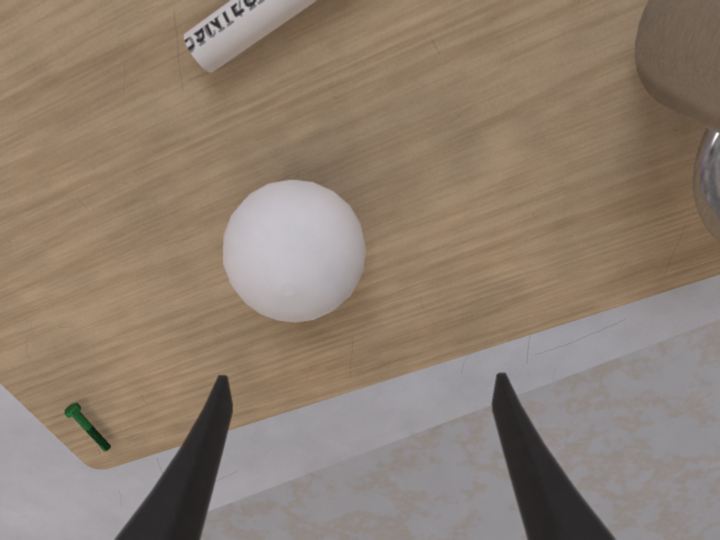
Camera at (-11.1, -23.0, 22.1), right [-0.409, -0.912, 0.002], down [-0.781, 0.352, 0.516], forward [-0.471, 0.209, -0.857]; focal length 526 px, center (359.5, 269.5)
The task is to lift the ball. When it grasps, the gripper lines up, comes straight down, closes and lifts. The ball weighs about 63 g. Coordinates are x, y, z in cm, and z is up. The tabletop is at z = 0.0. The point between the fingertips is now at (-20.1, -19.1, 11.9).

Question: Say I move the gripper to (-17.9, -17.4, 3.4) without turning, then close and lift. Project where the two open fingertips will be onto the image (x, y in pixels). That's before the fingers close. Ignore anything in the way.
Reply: (208, 209) and (385, 207)

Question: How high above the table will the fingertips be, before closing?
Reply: 3.4 cm

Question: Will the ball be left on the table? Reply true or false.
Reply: true
